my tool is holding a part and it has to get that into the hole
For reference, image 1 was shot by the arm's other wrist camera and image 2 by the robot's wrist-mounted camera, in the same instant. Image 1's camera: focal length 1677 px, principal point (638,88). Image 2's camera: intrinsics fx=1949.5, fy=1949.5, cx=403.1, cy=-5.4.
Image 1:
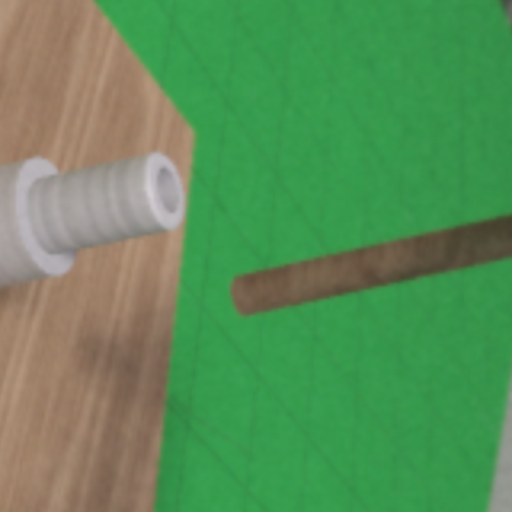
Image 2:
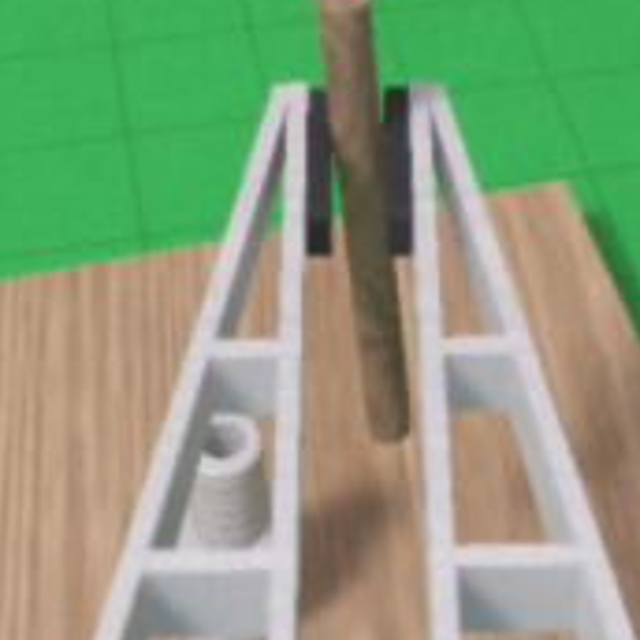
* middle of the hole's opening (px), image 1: (168,190)
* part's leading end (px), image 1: (241,295)
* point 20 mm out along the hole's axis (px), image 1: (364,147)
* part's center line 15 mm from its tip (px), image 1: (375,266)
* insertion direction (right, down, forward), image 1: [-0.97, 0.21, 0.13]
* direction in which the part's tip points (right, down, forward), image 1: [-0.95, 0.23, 0.22]
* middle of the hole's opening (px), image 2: (222,440)
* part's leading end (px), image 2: (389,425)
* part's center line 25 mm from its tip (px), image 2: (370,254)
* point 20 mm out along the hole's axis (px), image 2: (211,296)
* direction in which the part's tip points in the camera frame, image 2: [0.06, 0.75, 0.66]
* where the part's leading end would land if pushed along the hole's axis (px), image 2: (389,430)
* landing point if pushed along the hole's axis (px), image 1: (235,297)

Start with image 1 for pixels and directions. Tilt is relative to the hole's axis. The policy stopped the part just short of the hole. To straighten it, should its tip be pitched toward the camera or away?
Its tip should be pitched toward the camera.

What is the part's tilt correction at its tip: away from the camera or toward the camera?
The tip needs 5° toward the camera.

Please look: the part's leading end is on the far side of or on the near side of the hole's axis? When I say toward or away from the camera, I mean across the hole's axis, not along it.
far side

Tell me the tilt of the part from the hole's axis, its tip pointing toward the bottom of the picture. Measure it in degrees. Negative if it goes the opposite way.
1

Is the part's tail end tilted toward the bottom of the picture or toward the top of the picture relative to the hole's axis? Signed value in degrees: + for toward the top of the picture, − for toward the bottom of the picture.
1

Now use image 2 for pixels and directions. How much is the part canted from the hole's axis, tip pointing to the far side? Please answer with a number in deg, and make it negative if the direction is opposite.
3
